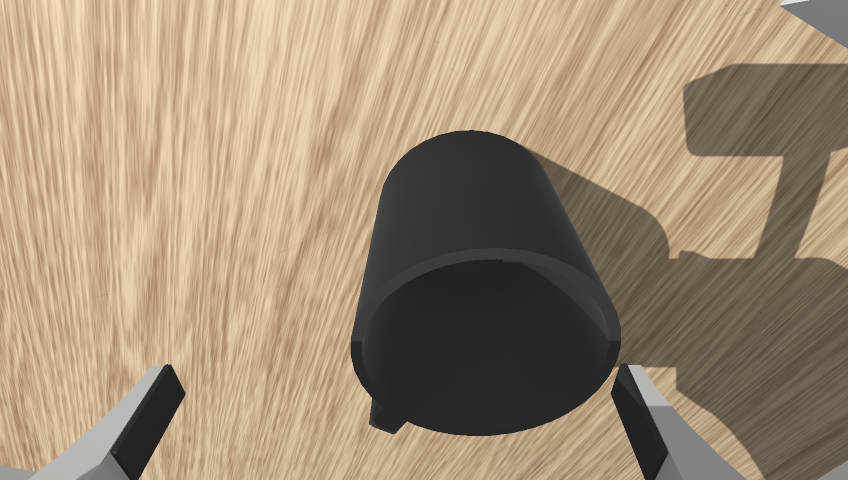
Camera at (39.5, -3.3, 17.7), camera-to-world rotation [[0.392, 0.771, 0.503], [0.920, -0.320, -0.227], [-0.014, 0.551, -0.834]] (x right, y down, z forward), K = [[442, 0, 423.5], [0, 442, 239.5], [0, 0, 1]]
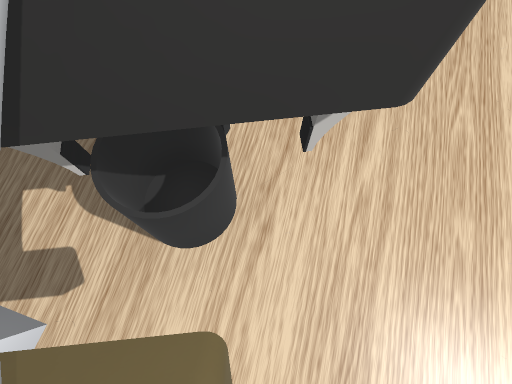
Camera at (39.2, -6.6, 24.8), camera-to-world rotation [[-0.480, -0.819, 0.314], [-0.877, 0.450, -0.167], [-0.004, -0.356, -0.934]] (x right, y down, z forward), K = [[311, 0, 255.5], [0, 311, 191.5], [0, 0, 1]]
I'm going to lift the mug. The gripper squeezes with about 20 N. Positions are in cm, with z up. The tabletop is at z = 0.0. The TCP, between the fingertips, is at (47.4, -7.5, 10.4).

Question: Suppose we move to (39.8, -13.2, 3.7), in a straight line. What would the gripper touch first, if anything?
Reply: The mug

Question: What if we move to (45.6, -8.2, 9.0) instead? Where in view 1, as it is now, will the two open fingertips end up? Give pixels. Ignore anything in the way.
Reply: (136, 299) and (555, 296)

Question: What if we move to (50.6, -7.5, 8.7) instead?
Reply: (273, 395) and (613, 395)
